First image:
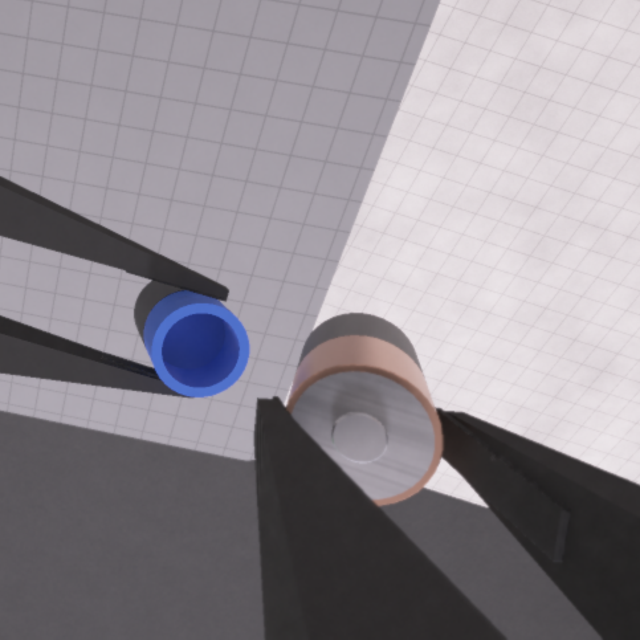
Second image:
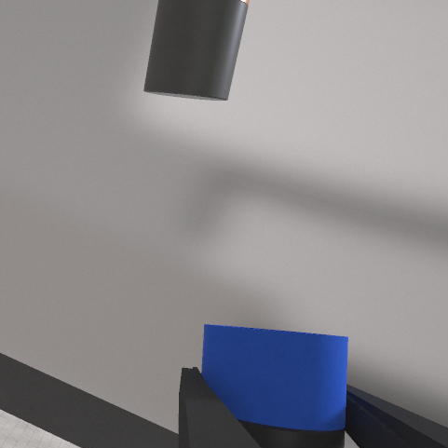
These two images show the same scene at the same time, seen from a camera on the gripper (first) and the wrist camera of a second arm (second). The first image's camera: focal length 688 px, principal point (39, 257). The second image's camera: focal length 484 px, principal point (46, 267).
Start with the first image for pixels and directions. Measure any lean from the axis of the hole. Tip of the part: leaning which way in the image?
Right
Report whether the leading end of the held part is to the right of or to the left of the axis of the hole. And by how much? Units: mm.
Right, 22.7 mm
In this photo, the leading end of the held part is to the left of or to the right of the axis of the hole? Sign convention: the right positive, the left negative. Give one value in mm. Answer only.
22.7
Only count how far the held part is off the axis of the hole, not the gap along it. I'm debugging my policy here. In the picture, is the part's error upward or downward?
Upward
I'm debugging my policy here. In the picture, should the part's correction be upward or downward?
Downward
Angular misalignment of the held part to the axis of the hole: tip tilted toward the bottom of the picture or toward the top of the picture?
Down
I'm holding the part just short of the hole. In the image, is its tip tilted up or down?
Down
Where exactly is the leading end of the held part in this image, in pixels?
(357, 364)
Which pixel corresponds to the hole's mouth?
(200, 350)
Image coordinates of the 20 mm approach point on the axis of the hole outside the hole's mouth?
(213, 369)
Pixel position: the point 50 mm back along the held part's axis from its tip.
(359, 436)
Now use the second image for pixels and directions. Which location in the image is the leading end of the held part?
(184, 96)
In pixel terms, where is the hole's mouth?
(272, 330)
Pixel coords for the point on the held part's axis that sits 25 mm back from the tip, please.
(201, 8)
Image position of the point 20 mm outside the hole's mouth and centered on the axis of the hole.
(275, 254)
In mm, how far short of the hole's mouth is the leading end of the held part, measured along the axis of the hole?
70.5 mm
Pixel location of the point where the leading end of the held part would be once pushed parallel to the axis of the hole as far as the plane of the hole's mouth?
(170, 320)
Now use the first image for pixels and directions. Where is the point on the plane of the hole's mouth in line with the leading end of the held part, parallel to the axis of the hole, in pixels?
(268, 299)
